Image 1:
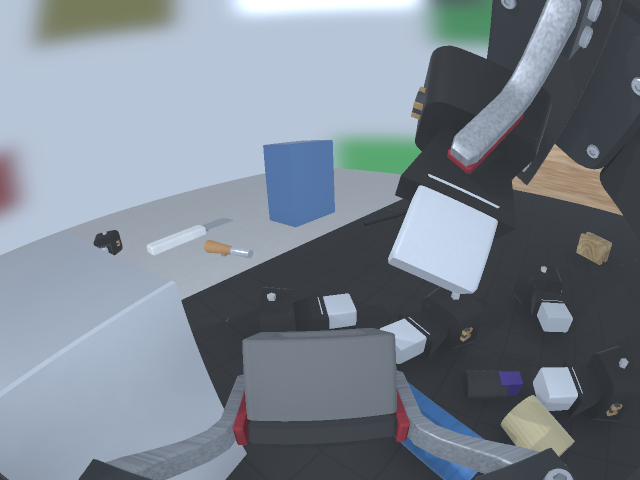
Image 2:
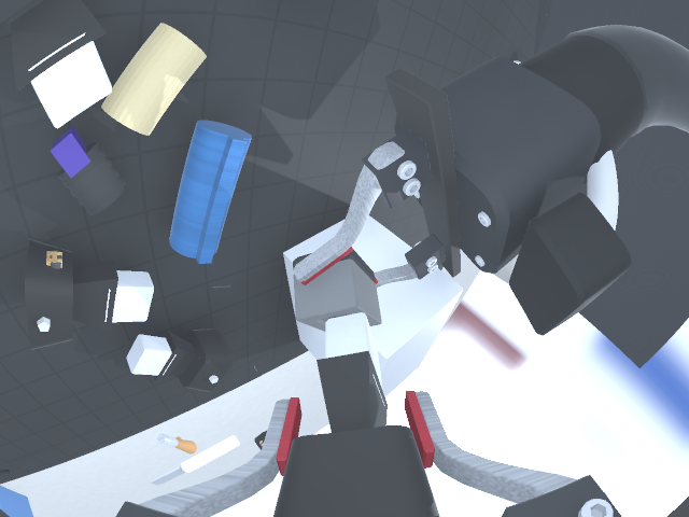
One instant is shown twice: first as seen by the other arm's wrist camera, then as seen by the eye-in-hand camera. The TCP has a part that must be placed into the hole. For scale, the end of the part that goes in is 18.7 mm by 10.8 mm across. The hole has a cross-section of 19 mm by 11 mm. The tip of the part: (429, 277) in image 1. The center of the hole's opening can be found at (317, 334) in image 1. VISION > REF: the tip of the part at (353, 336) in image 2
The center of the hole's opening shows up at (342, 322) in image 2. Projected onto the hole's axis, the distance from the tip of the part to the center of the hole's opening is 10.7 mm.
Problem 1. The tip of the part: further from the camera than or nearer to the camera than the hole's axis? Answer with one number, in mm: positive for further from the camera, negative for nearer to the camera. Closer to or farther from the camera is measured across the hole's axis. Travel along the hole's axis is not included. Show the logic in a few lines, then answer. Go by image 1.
Image 1: tip at (429, 277), hole at (317, 334)
Image 2: tip at (353, 336), hole at (342, 322)
Let g be the gap along the axis, d the offset away from image 1's camera, and s the offset to the right in image 1
s ≈ 24.9 mm
In image 1 it looks 9.7 mm out along the axis: 1.0 g + 0.08 d - 0.02 s = 9.7
In image 2 it looks 2.5 mm across the axis (right is positive): -0.99 d - 0.15 s = 2.5
Solving: g = 10.7 mm, d = -6.3 mm
Answer: -6.3
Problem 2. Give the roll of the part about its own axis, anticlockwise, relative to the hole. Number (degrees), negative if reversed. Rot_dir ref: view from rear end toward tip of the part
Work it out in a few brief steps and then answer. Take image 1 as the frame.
Across its tip, its midline runs from (390, 260) to (465, 293)
Matched to the hole, that would run from (391, 259) to (462, 293)
So it's rolled about 10° clockwise
Answer: -10
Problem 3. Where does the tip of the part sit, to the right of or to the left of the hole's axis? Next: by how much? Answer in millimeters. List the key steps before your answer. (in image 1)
Tip at (429, 277), hole at (317, 334)
Gap along the axis ≈ 10.7 mm
Pushed straight in, it lands at (432, 329)
Its miss has a component of 116.3 px to the right
Scale that way ≈ 4.67 px/mm
Offset = 116.3 / 4.67 = 24.9 mm
Answer: right, 24.9 mm
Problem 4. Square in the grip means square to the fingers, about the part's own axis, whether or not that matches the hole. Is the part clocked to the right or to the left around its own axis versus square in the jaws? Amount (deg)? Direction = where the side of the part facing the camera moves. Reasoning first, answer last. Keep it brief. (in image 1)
Across its tip, its midline runs from (390, 260) to (465, 293)
Square in the fingers, that would run from (390, 261) to (467, 293)
So it's rolled about 12° to the right
Answer: right, 12°
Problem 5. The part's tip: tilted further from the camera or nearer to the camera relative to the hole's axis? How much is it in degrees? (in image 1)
further, 1°
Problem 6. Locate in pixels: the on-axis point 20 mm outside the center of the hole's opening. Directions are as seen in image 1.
(314, 249)
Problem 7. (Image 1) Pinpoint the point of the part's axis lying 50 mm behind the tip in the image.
(482, 101)
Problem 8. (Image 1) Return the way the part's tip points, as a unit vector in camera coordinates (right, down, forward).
[-0.42, 0.90, -0.12]
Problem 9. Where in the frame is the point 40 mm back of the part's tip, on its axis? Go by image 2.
(362, 481)
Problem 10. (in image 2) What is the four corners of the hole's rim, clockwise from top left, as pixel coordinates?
(317, 320), (346, 314), (364, 324), (338, 329)
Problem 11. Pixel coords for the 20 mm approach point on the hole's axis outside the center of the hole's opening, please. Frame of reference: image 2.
(348, 377)
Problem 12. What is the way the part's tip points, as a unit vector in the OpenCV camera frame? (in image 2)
[-0.03, -0.59, 0.81]
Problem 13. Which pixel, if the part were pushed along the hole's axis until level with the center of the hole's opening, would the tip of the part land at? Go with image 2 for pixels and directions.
(348, 300)
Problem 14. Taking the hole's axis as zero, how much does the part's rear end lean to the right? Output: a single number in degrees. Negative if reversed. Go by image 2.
-3
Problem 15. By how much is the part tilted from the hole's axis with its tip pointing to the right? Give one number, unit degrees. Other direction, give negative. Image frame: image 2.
3
